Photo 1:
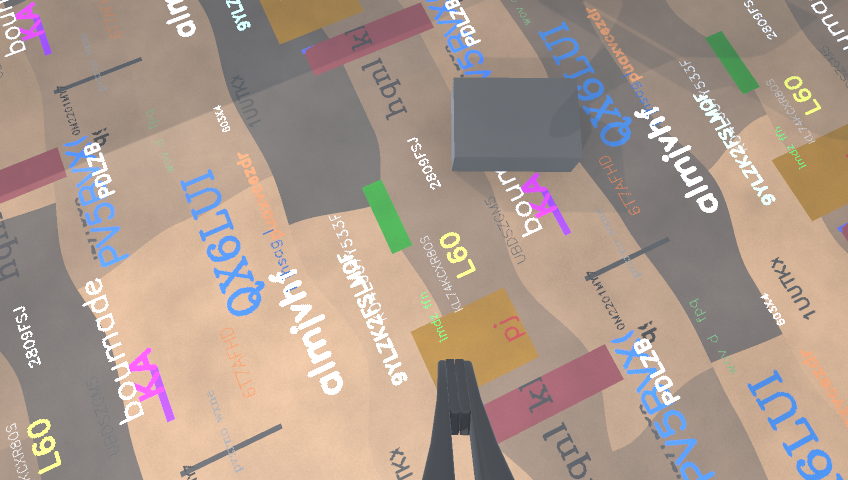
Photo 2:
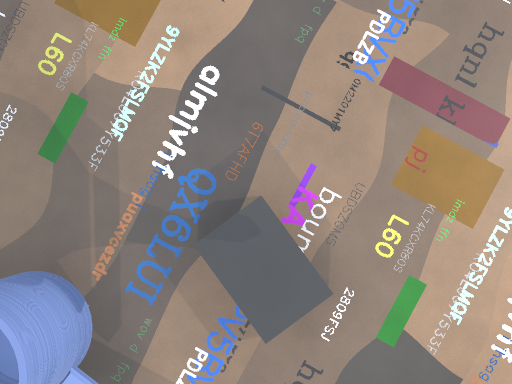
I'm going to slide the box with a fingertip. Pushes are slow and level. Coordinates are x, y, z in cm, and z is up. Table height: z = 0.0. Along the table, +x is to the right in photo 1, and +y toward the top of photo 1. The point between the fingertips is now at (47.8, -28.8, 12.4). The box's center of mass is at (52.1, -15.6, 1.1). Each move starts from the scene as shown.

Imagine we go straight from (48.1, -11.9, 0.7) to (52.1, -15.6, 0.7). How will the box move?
It slides, and turns counterclockwise by about 15° (seen from above).

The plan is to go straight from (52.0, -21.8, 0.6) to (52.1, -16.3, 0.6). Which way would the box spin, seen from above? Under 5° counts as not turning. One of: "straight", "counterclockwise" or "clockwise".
straight

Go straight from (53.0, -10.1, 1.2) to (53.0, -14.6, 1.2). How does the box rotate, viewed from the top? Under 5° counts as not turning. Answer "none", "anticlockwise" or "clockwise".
clockwise

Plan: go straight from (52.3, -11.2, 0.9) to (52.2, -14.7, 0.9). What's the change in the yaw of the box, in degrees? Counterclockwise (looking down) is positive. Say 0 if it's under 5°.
0

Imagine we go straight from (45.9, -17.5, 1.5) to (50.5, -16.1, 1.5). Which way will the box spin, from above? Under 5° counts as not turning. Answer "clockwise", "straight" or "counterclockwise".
straight

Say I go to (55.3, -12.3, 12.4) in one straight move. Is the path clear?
Yes.

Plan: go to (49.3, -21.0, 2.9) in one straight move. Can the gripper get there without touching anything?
Yes

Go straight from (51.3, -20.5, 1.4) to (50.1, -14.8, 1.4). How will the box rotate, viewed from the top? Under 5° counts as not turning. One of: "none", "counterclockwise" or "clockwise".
clockwise

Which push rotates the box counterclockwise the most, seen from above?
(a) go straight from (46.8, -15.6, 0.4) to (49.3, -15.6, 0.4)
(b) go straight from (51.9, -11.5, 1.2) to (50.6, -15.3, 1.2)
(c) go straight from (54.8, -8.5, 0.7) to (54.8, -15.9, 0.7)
(b)

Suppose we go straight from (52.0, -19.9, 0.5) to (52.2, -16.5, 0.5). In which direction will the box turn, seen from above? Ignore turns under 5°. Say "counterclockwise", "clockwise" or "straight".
straight
